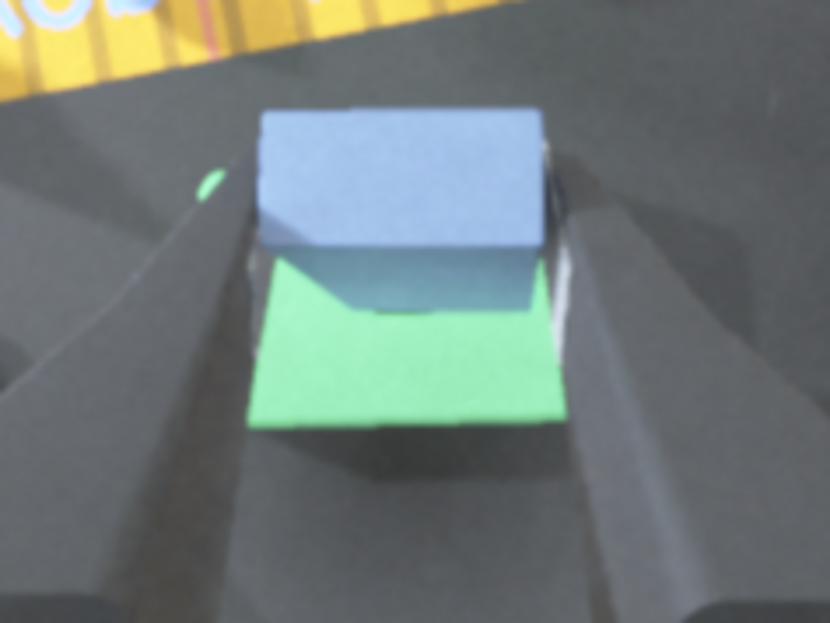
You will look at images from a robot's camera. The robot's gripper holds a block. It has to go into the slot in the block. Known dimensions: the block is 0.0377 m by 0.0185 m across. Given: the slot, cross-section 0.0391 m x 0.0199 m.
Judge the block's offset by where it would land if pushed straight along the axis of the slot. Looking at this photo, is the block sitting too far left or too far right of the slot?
It's sitting too far left.

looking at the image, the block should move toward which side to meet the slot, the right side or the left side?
the right side

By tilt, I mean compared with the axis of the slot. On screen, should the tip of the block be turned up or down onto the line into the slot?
up

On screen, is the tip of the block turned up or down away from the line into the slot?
down

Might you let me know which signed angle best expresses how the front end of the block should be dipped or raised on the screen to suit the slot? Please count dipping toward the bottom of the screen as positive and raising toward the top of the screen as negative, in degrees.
-3°

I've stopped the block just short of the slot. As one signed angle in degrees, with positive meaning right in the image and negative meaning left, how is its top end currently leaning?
-5°

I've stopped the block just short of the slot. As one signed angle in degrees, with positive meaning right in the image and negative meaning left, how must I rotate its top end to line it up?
5°

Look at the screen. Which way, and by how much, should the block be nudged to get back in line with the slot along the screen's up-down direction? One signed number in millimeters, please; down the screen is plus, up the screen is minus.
-2 mm

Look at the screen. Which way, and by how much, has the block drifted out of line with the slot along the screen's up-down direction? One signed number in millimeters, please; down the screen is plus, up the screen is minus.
+2 mm
